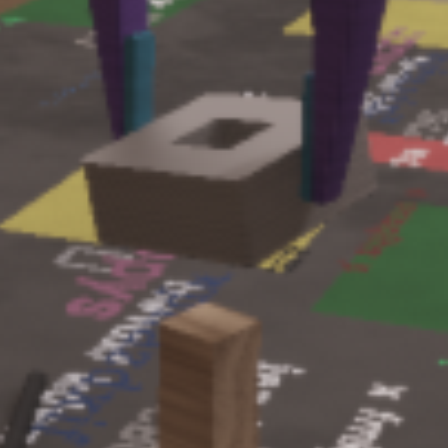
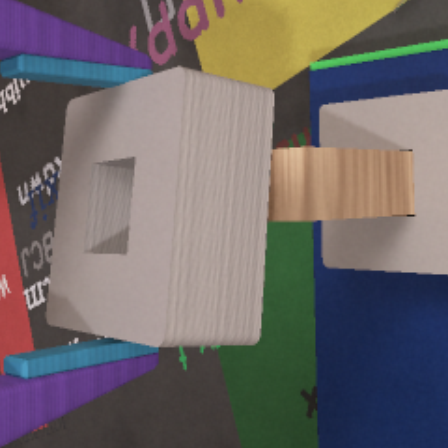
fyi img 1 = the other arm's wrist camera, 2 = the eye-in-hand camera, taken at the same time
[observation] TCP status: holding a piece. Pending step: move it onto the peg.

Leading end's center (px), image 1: (237, 215)
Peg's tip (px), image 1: (209, 321)
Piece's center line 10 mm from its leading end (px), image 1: (228, 161)
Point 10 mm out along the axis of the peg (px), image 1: (210, 267)
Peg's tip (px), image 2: (280, 184)
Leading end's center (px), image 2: (197, 215)
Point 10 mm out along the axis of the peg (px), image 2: (238, 185)
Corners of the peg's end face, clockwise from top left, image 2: (254, 150), (306, 146), (308, 221), (255, 220)
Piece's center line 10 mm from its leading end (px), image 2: (140, 209)
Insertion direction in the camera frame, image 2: [0.67, 0.03, 0.74]
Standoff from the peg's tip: 20.3 mm
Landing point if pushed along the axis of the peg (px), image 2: (287, 211)
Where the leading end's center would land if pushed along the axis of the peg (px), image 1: (236, 326)
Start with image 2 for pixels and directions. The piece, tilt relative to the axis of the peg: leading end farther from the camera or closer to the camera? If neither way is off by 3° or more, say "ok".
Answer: Closer
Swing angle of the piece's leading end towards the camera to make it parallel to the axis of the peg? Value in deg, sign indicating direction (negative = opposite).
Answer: -7
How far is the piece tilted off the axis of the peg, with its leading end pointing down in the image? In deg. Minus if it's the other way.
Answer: +7
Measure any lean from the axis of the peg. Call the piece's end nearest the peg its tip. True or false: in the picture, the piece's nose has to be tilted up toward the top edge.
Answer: True
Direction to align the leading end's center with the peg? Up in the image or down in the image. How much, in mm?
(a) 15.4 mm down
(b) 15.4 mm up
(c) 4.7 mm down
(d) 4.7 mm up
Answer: d
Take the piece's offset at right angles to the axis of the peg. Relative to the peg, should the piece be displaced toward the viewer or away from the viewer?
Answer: Away from the viewer
